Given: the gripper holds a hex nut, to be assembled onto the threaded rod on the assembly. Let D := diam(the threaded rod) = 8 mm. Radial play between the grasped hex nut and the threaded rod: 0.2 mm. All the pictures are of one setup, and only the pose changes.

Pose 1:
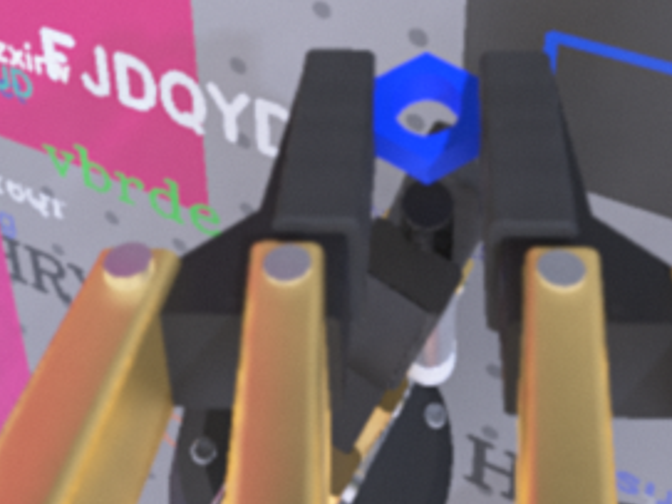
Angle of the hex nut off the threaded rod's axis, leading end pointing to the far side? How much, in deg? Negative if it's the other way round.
0.1
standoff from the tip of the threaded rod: 22 mm

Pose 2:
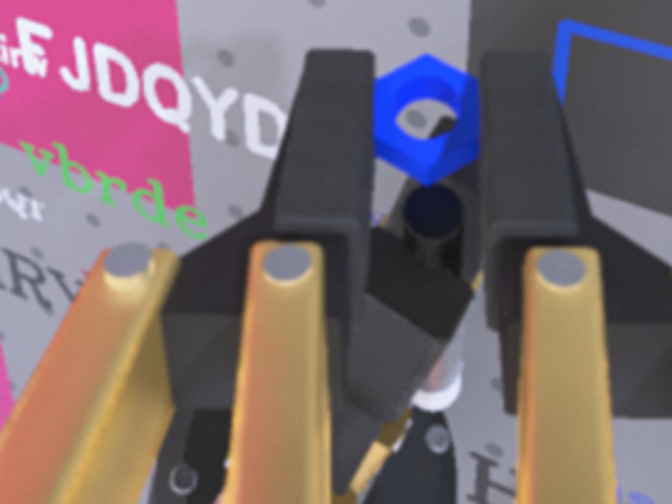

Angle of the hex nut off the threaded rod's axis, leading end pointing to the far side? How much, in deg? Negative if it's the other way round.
3.8
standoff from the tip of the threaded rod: 2 mm
